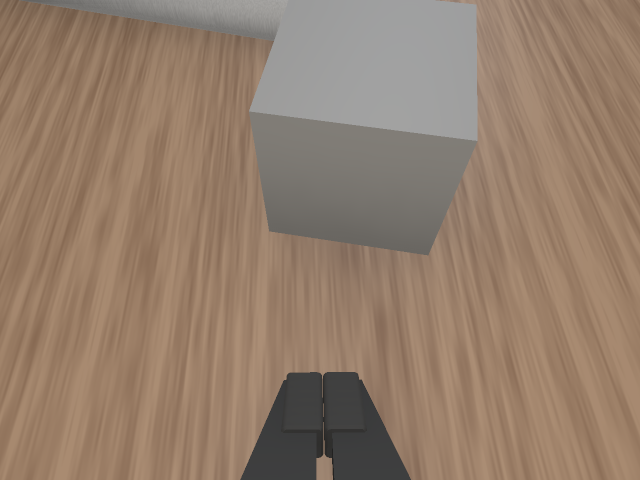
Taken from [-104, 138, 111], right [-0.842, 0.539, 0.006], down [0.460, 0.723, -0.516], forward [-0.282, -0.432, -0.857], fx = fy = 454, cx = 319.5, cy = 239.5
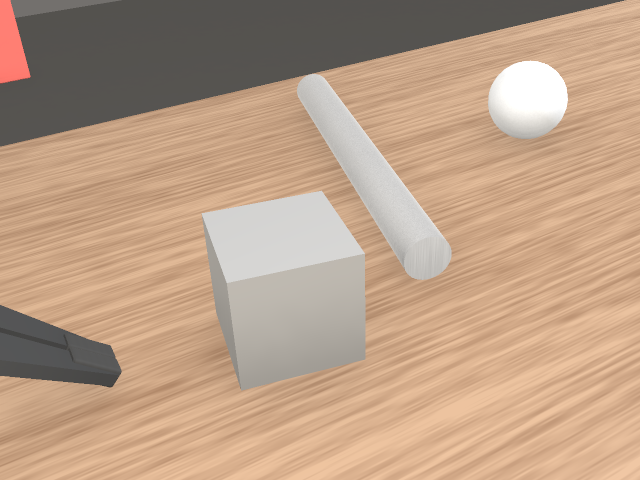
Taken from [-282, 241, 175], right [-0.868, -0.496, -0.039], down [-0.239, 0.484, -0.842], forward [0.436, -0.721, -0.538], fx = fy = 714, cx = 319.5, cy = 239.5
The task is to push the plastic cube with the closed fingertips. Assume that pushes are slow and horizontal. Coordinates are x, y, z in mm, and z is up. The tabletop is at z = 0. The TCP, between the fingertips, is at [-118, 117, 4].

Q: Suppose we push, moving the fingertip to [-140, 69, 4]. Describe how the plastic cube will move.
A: It slides, and turns clockwise by about 15° (seen from above).

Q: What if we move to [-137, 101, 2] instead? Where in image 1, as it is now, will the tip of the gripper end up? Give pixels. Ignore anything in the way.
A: [348, 297]
